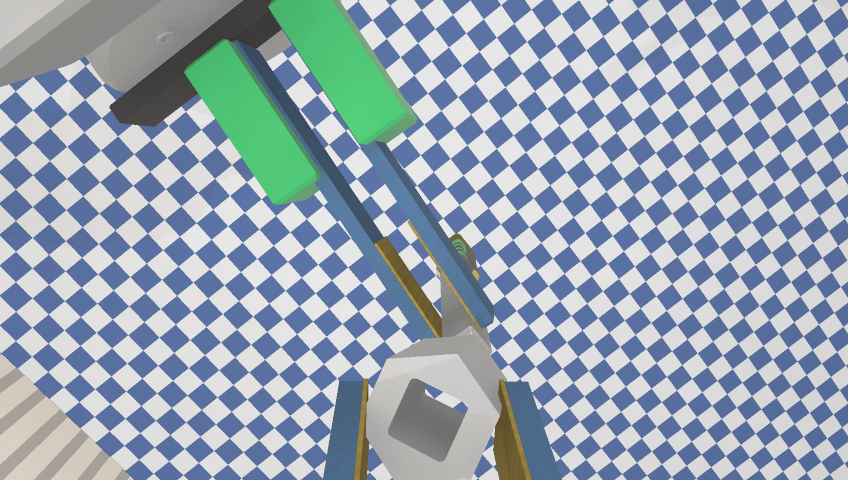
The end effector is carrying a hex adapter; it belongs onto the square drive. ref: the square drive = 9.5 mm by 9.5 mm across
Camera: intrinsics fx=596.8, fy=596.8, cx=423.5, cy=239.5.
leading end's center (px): (454, 382)
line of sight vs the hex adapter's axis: 12°
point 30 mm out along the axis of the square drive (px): (475, 415)
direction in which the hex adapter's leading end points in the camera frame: [0.17, 0.07, 0.98]
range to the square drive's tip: 15.5 cm
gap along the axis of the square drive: 25 mm
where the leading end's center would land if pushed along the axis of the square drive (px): (450, 334)
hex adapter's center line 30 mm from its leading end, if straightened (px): (460, 472)

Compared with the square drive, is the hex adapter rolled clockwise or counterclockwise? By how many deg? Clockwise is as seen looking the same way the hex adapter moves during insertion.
counterclockwise, 29°

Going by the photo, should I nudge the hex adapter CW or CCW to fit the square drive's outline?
Nudge it 29° CW.

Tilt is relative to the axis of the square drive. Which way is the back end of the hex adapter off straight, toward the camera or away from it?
Toward the camera, by 20°.

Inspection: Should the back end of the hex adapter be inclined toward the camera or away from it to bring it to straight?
The back end should be inclined 20° away from the camera.

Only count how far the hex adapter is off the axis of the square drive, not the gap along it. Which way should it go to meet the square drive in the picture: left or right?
Right

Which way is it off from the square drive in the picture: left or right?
Left

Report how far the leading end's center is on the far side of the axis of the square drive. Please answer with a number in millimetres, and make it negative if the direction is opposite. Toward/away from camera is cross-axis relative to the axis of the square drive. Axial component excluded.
-5

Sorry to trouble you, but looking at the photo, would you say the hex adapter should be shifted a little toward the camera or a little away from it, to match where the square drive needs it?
away
